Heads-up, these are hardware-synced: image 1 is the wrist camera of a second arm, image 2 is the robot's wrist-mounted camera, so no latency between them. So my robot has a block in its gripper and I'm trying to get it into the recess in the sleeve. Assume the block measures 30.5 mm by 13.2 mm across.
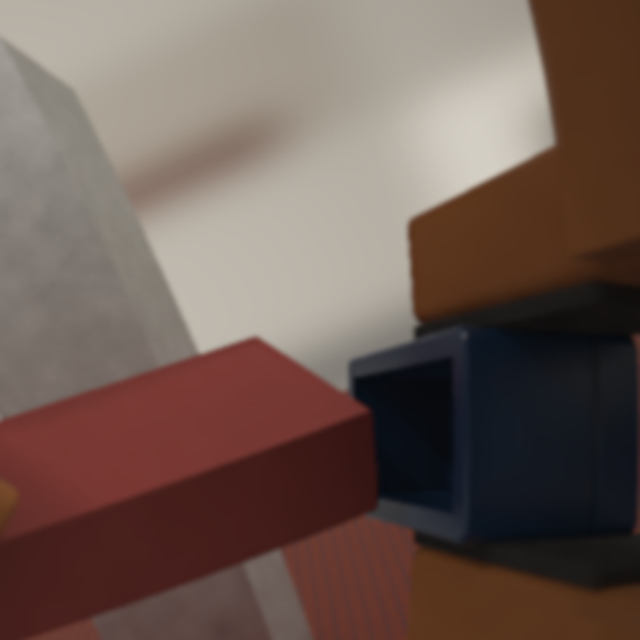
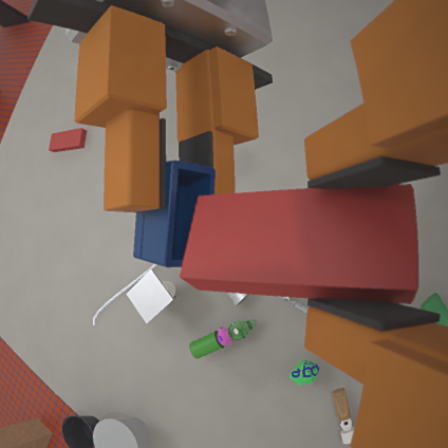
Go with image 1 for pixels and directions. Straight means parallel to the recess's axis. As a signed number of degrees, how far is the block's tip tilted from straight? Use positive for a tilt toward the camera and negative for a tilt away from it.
-7°

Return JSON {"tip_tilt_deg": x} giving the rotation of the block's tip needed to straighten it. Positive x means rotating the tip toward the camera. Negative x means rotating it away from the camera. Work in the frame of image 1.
{"tip_tilt_deg": 7}

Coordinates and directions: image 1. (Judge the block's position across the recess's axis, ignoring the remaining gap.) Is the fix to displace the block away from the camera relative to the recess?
No

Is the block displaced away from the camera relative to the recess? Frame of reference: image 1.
Yes

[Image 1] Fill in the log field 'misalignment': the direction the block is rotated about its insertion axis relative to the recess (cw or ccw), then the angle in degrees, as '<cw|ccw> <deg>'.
cw 24

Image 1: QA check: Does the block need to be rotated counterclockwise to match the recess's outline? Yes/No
Yes

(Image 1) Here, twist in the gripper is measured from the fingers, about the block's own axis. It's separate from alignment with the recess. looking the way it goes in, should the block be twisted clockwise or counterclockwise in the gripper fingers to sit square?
counterclockwise

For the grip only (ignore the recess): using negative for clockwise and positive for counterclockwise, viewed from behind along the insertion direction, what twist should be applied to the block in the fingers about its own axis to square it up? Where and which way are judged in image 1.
24°

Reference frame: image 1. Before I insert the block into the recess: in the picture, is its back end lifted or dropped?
Dropped

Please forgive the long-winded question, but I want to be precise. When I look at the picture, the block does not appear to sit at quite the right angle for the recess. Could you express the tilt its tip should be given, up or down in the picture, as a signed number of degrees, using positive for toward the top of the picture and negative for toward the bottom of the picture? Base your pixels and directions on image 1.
-18°
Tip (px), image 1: [318, 412]
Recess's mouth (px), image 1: [396, 435]
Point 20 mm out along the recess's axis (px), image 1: [238, 435]
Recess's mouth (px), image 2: [192, 215]
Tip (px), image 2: [196, 243]
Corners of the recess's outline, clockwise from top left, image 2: [178, 168], [210, 174], [204, 259], [171, 260]
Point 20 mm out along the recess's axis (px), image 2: [230, 219]
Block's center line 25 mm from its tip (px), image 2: [263, 243]
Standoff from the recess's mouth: 7.3 mm
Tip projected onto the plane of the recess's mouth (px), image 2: [183, 240]
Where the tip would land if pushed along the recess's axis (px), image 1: [370, 412]

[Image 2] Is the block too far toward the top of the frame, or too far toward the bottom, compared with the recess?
Too far toward the bottom

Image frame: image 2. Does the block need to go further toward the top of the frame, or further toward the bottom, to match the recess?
Further toward the top

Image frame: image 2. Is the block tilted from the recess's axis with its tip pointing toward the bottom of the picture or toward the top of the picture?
Down

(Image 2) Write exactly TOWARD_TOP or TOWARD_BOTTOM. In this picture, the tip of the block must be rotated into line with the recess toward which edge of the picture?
TOWARD_TOP
